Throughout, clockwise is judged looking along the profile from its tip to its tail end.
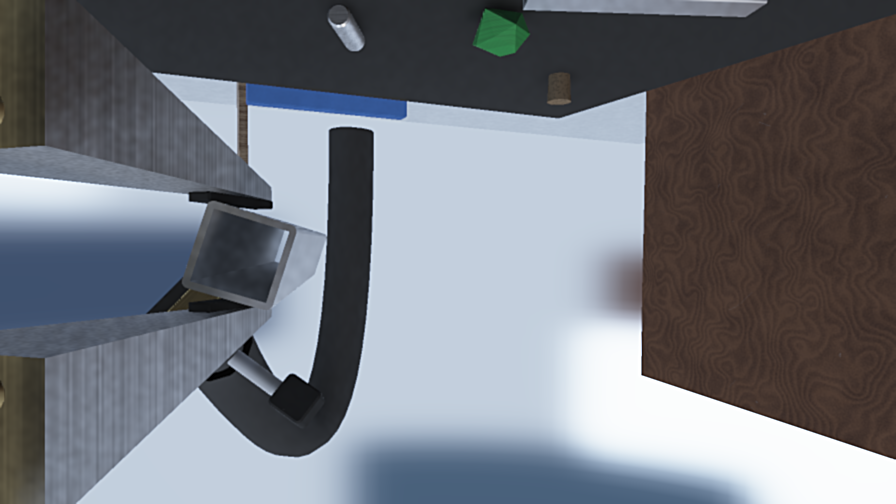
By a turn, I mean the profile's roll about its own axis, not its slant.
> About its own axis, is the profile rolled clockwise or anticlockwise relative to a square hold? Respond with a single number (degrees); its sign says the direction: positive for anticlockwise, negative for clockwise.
17.5
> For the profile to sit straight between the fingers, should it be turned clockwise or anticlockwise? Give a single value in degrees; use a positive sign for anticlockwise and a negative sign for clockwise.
-17.5
